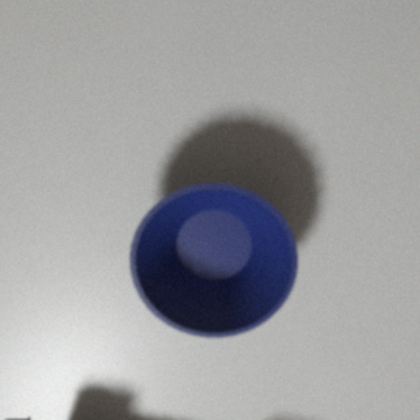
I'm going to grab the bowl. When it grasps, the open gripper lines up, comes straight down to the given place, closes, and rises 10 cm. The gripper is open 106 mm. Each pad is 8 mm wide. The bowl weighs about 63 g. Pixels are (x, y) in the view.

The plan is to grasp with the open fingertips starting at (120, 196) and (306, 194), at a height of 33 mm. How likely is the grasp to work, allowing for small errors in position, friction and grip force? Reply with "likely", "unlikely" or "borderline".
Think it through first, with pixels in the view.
Way in: clear.
The fingers overlap it by 3 mm from their tips.
They meet a corner or a slope.
That's too steep for friction to hold.
Answer: unlikely
